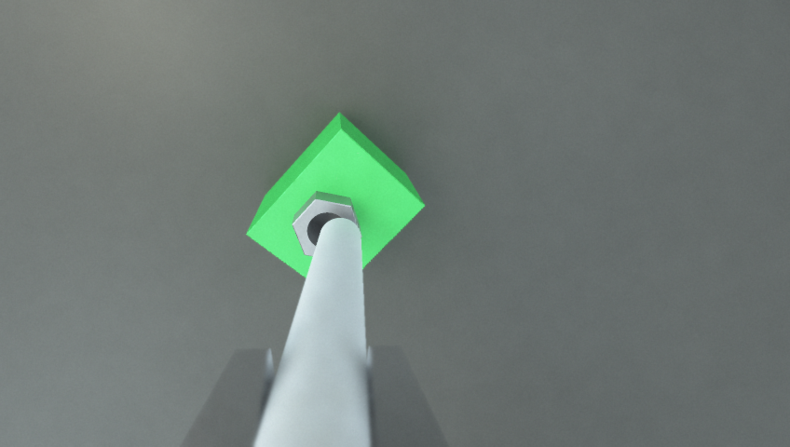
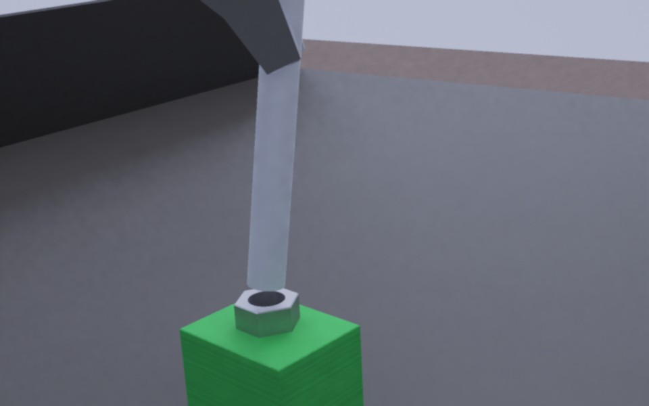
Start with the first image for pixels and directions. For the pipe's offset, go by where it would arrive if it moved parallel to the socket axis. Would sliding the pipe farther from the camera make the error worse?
No

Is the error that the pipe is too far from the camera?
No

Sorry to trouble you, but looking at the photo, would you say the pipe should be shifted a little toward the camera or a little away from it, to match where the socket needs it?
away

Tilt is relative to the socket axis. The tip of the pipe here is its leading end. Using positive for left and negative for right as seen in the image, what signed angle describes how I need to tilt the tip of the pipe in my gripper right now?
3°

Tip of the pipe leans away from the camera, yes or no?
Yes

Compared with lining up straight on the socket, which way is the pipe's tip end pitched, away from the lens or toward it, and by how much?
Away from the lens, 7°

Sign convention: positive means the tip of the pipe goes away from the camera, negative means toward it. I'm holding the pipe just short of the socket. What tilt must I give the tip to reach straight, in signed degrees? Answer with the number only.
-7

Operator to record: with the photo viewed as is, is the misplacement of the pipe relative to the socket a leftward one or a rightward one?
Rightward
